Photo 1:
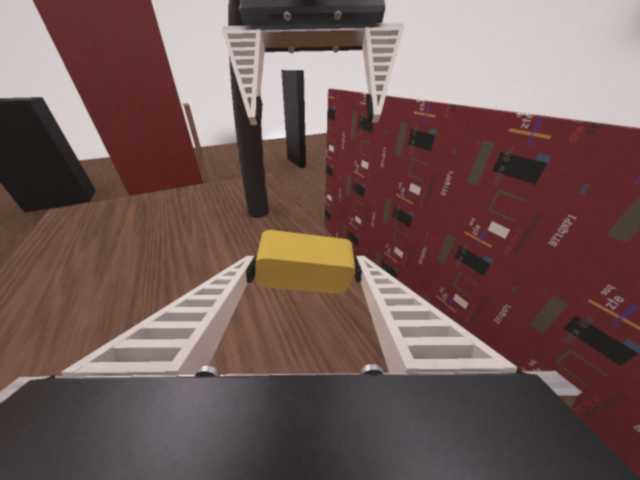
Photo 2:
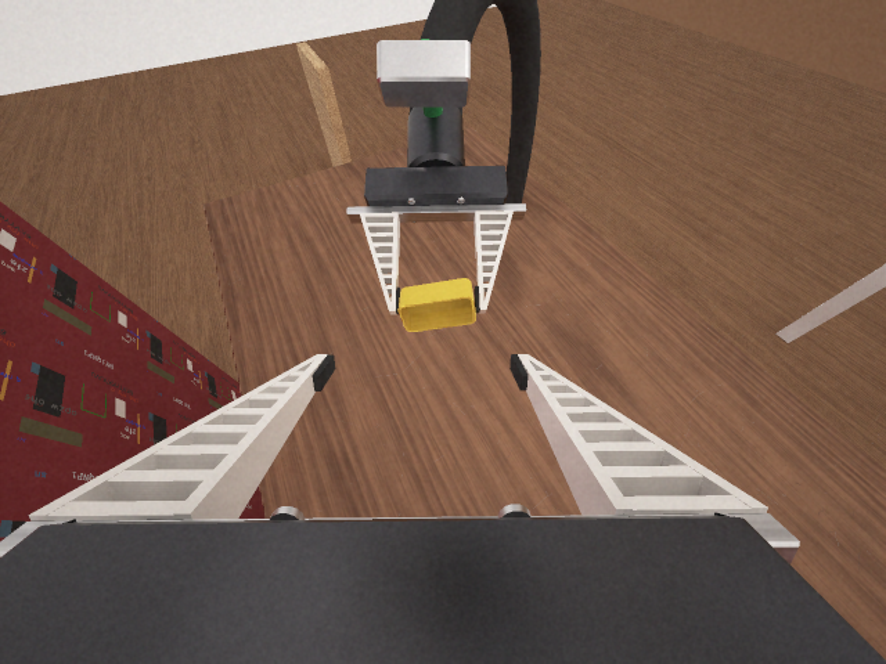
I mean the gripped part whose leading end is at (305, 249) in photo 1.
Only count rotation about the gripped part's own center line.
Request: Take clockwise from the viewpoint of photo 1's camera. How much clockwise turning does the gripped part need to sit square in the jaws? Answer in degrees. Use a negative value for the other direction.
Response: -10
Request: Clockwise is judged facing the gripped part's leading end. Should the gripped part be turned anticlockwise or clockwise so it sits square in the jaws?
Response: clockwise
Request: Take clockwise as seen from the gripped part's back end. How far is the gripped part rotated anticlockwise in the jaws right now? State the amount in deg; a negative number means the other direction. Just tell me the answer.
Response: -10
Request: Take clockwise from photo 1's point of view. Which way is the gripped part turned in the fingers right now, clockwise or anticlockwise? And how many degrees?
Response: 10 degrees clockwise
